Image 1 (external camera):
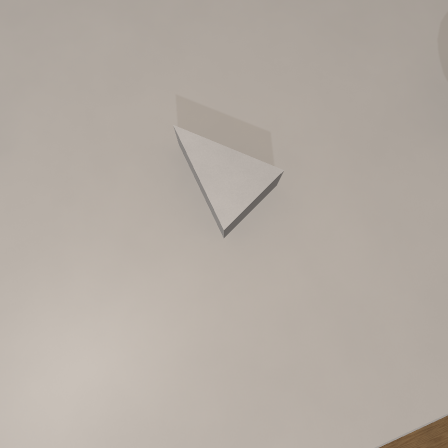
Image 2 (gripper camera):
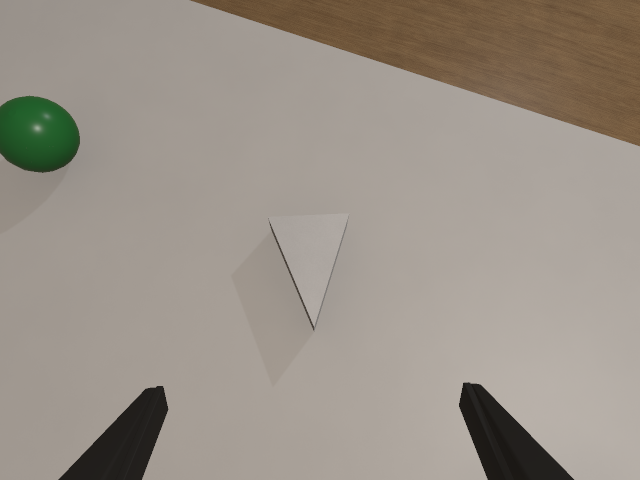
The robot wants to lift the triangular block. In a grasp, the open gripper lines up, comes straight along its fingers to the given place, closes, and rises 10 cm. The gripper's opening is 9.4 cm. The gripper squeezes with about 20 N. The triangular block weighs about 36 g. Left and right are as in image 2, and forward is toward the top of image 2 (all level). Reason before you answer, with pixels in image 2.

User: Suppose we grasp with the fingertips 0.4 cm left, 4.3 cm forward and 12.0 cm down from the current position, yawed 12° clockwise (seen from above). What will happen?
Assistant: Open fingertips: [235, 301] and [383, 331]
Their height above the table: -0.1 cm
Way in: a finger hits the table at [231, 312].
Answer: A finger hits the table on the way in.
